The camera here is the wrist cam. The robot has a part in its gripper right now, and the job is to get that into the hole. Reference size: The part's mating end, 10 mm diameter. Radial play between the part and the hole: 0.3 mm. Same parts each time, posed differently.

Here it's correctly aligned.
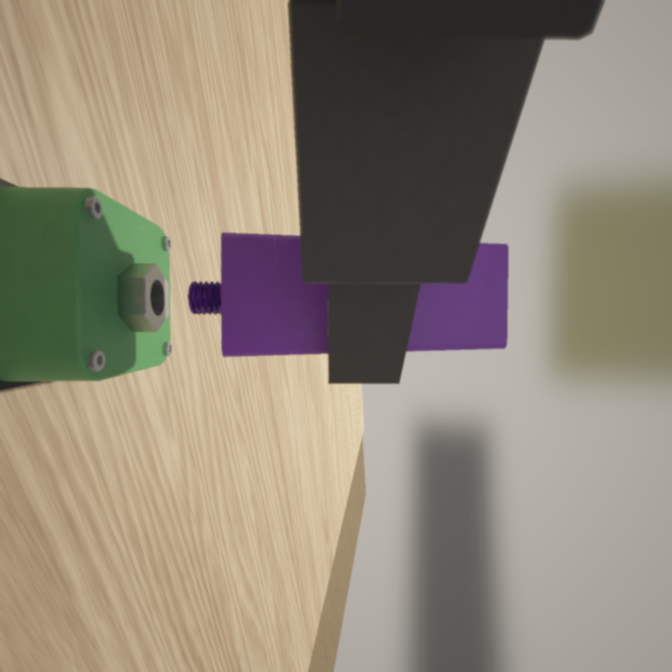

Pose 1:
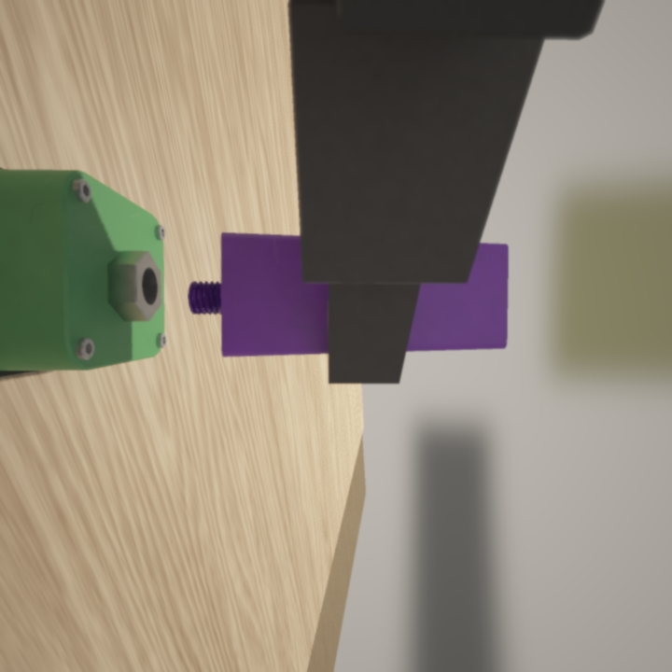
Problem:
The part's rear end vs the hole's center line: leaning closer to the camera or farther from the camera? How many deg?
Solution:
0°
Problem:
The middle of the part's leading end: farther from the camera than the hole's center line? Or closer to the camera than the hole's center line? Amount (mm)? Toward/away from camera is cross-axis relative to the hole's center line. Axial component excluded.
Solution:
Farther, 2.8 mm
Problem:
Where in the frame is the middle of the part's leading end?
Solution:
(192, 298)
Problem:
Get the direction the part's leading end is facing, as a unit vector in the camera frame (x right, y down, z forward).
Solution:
[-1.00, 0.00, -0.02]

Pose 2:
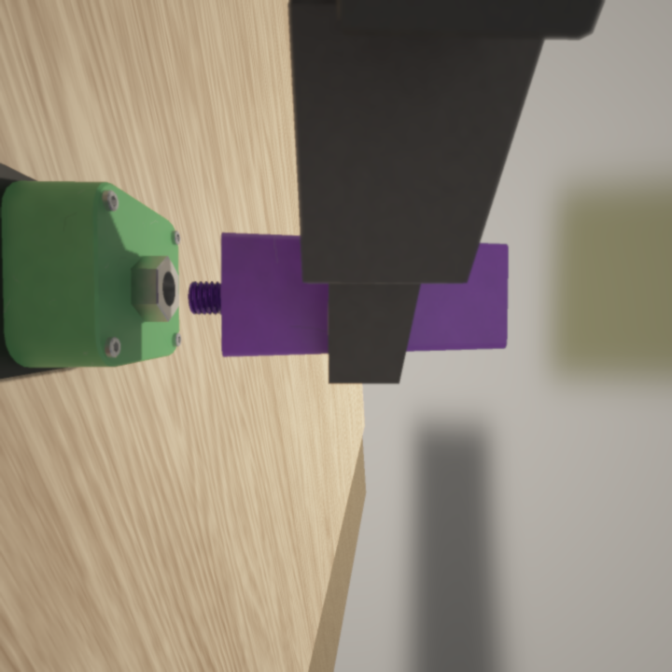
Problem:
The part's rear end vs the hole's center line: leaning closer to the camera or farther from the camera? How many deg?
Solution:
0°
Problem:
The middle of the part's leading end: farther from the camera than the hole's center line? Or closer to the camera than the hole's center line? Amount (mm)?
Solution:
Closer, 4.9 mm
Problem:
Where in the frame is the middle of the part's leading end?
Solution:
(192, 298)
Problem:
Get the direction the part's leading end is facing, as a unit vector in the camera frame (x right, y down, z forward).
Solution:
[-1.00, 0.00, -0.02]

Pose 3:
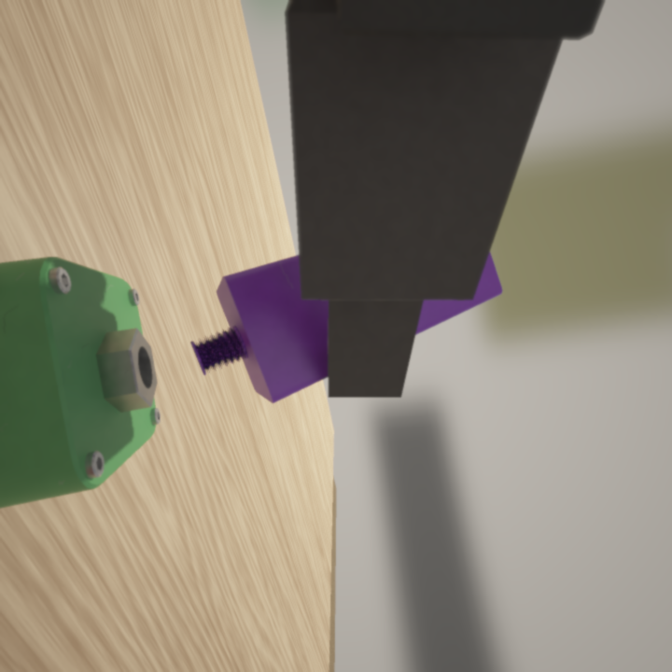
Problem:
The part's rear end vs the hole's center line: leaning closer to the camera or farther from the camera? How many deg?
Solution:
Farther, 10°
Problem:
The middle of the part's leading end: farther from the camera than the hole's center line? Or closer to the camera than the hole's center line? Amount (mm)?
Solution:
Farther, 2.8 mm
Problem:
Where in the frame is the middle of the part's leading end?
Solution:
(196, 358)
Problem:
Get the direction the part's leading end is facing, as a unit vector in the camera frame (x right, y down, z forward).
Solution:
[-0.88, 0.36, -0.31]
